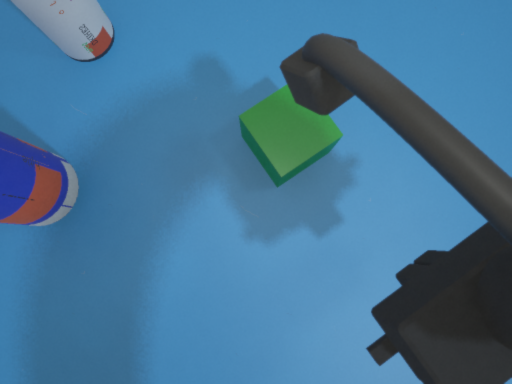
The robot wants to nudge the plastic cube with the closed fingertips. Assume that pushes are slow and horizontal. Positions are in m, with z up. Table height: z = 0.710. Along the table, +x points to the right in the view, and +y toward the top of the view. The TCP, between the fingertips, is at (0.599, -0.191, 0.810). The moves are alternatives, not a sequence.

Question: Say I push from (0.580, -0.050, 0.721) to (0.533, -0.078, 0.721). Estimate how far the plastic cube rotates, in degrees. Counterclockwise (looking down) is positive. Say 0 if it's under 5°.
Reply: 0

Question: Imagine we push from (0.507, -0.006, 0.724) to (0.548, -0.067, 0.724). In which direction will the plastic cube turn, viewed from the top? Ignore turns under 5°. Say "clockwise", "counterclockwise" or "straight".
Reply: clockwise
